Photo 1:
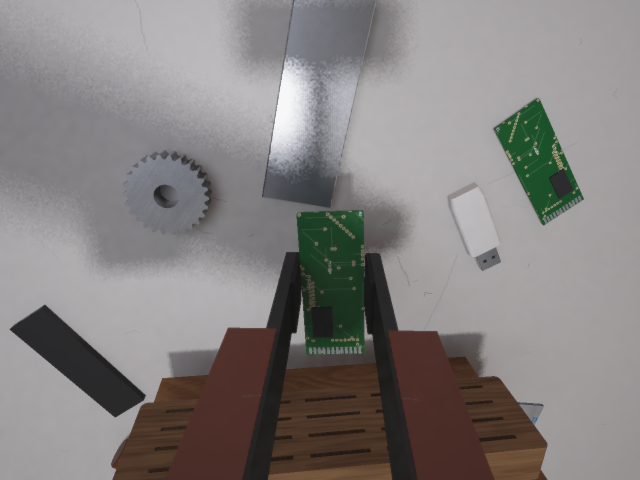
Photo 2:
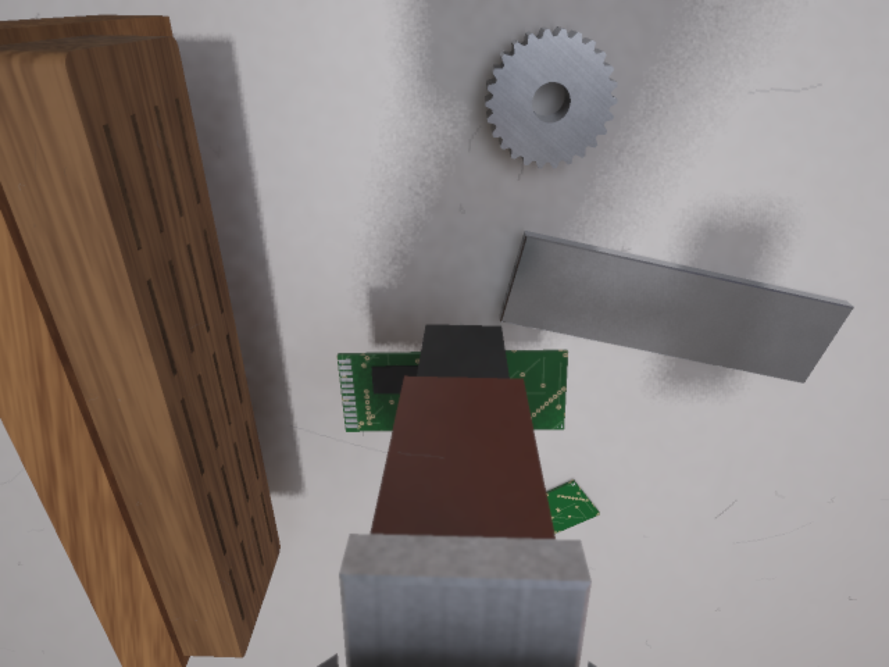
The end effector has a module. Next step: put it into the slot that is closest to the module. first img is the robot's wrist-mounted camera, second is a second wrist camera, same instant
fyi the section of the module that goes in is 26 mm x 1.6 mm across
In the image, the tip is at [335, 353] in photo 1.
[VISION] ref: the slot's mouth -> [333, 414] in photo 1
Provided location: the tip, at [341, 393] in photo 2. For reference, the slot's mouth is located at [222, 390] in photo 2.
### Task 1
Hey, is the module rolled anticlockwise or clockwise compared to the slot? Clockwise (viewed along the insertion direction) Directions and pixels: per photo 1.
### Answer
Clockwise

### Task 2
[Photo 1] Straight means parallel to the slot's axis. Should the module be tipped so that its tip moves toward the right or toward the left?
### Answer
Its tip should move toward the left.

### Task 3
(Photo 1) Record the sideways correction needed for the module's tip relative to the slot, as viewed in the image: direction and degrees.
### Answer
Left, 3°

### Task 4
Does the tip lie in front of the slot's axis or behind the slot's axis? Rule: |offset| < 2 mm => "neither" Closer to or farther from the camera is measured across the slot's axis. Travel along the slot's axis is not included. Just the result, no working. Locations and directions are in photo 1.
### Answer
neither

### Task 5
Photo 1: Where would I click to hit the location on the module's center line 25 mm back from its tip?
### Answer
[333, 305]

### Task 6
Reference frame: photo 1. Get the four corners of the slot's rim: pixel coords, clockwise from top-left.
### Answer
[306, 415], [360, 410], [361, 414], [306, 418]

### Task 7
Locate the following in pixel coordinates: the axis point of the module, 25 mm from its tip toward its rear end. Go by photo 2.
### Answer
[424, 392]

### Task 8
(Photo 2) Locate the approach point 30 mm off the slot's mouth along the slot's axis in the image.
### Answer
[321, 392]

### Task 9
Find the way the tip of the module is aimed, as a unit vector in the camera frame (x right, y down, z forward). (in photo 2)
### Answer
[-1.00, 0.02, 0.04]

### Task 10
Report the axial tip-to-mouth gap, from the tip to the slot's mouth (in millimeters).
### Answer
36

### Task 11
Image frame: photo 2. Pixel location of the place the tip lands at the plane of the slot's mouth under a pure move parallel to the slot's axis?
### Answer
[222, 390]

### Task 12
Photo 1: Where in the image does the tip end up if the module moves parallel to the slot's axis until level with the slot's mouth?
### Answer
[334, 414]

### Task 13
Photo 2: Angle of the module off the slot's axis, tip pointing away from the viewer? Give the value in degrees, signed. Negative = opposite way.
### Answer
+2
